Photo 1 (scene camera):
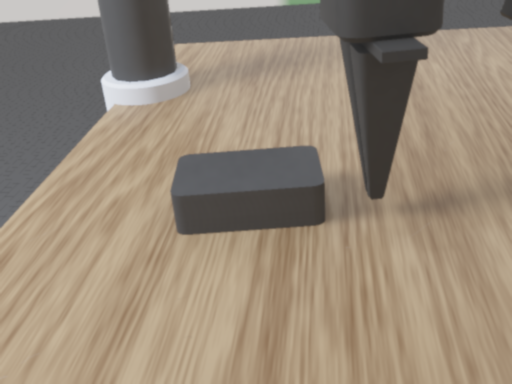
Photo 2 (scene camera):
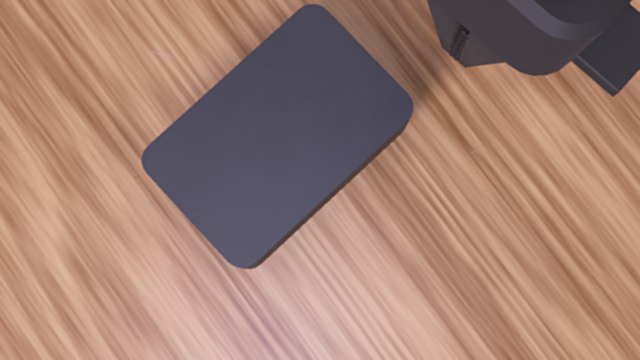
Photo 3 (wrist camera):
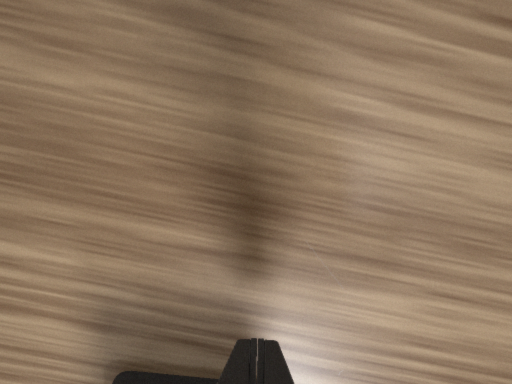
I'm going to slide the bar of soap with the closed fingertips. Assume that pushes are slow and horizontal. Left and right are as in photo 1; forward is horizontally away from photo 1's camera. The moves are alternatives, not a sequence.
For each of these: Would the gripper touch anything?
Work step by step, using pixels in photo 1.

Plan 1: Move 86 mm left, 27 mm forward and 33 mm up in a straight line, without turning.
Path of the gripper's tip: (374, 194) to (228, 137)
Height above the table: 14 mm to 48 mm
After 28 mm, a finger hits the bar of soap at (321, 169).
Answer: Yes.

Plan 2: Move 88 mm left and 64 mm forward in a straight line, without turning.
Path of the gripper's tip: (374, 194) to (232, 160)
Height above the table: 14 mm to 14 mm
After 30 mm, a finger hits the bar of soap at (319, 161).
Answer: Yes.

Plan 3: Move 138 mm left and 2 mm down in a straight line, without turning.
Path of the gripper's tip: (374, 194) to (149, 212)
Height above the table: 14 mm to 13 mm
After 24 mm, a finger hits the bar of soap at (322, 173).
Answer: Yes.
